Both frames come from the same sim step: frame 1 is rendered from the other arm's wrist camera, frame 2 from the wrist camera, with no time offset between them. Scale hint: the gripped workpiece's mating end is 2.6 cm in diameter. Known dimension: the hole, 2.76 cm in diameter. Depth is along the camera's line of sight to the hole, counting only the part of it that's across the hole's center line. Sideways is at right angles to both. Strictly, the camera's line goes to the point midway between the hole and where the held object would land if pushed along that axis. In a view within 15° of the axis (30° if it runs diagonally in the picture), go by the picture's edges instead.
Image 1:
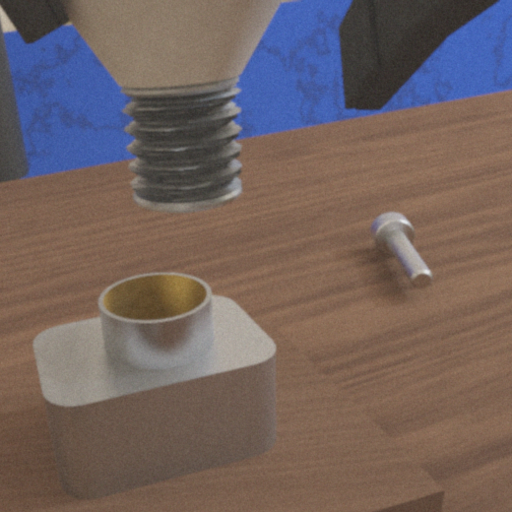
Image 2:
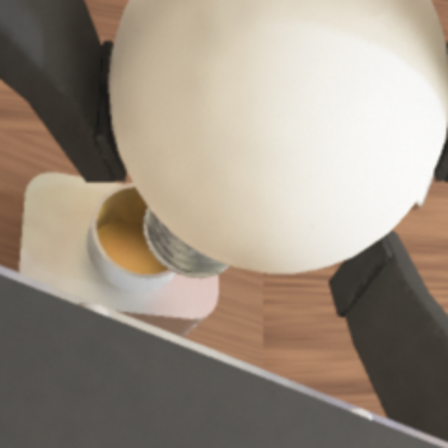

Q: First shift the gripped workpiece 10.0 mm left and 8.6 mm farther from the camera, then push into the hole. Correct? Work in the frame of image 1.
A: Yes. It's already straight, so go ahead.
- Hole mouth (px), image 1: (154, 295)
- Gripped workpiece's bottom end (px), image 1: (187, 196)
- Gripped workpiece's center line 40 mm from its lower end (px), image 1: (174, 6)
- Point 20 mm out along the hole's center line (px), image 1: (147, 224)
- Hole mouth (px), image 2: (143, 230)
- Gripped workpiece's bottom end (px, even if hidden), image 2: (191, 232)
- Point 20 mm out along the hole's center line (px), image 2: (158, 202)
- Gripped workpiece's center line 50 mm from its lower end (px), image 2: (260, 134)
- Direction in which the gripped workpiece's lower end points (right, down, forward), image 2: [-0.38, 0.18, 0.91]
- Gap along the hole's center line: 28.7 mm
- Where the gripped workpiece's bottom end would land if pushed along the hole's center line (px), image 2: (166, 268)
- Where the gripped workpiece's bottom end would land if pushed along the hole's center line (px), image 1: (194, 307)

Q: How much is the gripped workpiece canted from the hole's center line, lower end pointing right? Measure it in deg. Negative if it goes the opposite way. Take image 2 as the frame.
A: 0
